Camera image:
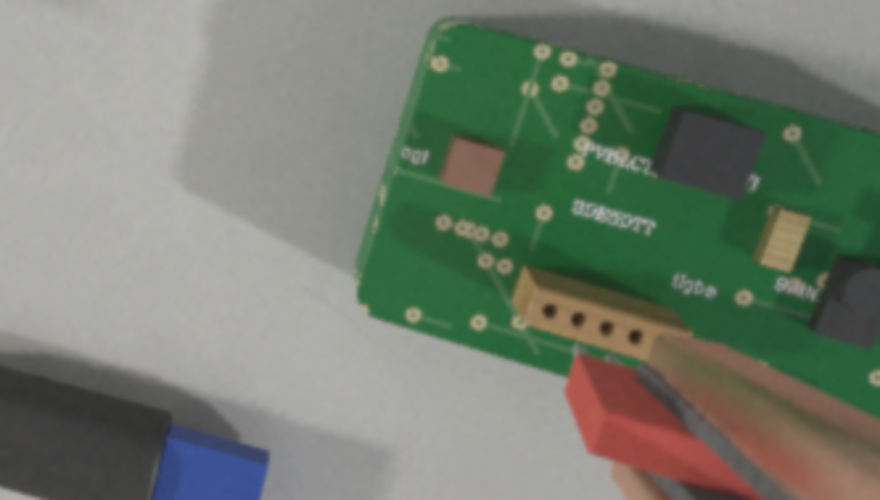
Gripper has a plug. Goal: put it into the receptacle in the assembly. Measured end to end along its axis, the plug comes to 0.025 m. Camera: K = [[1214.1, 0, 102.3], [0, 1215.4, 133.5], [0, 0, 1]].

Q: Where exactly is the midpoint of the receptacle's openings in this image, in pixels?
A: x=607, y=328
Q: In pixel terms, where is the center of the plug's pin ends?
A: x=644, y=368
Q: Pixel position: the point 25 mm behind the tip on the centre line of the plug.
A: x=702, y=462
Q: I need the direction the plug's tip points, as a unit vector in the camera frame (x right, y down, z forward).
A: [0.23, -0.15, 0.96]
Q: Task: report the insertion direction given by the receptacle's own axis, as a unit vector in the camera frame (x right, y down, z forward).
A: [0.19, -0.15, 0.97]
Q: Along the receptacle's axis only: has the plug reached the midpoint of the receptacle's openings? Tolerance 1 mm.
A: No
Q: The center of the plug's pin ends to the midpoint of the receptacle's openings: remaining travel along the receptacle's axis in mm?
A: 17.2 mm
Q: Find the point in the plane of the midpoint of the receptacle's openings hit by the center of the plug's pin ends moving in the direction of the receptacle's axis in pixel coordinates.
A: x=610, y=320
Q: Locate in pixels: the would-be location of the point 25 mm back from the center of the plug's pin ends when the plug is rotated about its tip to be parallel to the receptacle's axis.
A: x=714, y=464
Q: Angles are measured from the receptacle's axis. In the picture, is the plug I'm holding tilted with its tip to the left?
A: No
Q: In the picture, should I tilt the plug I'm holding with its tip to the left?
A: Yes
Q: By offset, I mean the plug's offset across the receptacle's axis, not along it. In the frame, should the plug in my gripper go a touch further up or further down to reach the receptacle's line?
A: down
